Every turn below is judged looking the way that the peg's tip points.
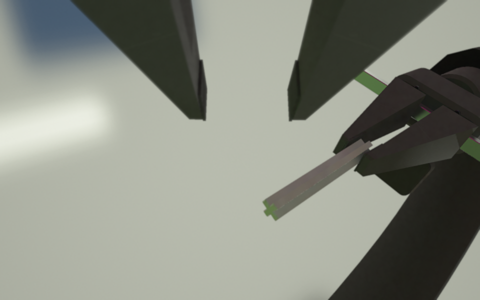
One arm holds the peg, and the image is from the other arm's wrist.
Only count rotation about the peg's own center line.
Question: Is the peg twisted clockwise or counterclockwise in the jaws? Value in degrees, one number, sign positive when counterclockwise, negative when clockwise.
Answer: +19
